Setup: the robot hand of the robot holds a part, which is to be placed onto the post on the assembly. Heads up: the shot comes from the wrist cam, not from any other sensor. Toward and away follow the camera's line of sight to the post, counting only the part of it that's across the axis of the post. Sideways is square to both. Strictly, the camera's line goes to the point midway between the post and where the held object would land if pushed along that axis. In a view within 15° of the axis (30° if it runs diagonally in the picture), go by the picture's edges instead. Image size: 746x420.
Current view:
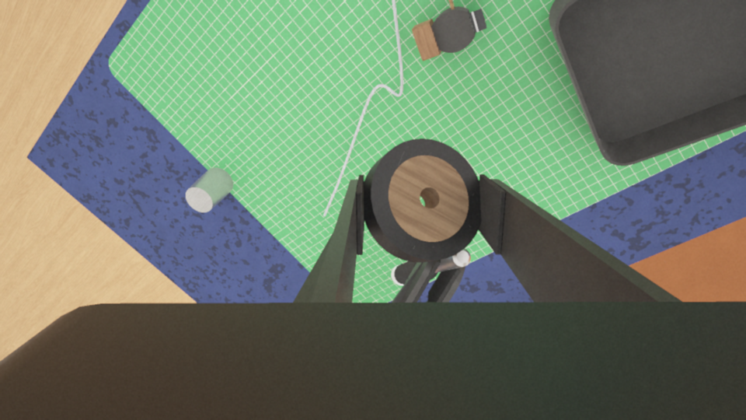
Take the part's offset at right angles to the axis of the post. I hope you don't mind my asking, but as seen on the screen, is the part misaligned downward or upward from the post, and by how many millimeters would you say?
Upward, 29.6 mm
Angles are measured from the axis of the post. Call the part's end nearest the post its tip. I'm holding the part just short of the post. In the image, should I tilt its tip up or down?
Down
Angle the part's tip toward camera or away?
away
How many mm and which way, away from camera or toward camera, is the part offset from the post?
10.2 mm toward the camera.
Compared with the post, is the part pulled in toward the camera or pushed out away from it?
Pulled in
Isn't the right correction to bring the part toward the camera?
No
